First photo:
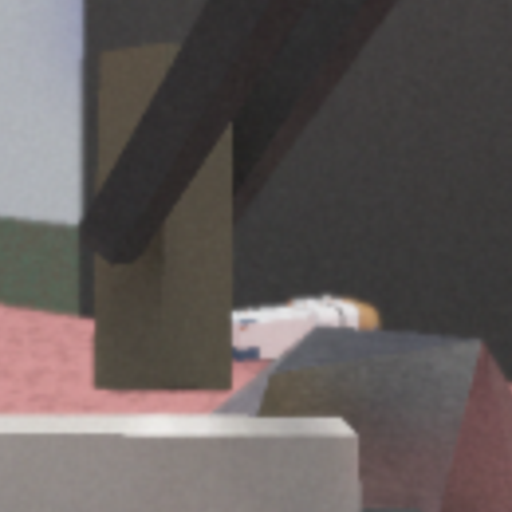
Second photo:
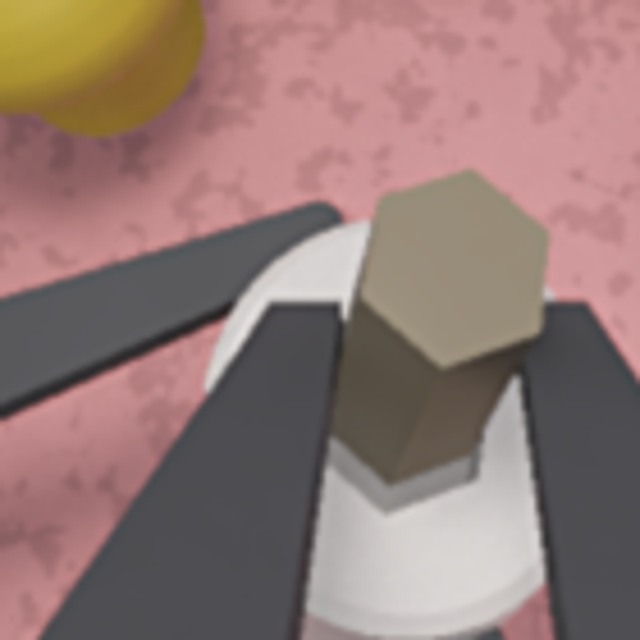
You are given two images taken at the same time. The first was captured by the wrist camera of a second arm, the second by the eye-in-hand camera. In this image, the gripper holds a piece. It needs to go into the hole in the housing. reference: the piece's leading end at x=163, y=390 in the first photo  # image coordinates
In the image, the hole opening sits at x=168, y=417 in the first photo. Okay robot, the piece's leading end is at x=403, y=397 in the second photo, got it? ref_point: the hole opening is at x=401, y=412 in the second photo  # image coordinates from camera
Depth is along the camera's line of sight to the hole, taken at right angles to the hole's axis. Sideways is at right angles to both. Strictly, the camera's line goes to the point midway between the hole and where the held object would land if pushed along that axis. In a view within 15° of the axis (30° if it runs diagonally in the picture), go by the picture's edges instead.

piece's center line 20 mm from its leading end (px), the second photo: x=429, y=333

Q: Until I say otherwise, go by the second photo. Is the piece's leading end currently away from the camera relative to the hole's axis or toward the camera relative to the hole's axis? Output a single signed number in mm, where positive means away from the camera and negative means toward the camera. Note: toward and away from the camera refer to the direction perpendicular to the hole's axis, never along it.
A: 0.5
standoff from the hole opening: 3.0 mm

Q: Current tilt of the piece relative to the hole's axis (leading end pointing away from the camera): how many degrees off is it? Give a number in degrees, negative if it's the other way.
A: 0
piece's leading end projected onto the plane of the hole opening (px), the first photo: x=162, y=417
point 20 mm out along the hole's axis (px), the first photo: x=169, y=238
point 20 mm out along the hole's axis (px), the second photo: x=426, y=350

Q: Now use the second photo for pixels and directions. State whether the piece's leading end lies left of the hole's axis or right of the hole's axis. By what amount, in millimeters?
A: 0.4 mm left
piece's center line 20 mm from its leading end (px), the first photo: x=165, y=213
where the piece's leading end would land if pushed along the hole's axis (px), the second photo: x=399, y=405
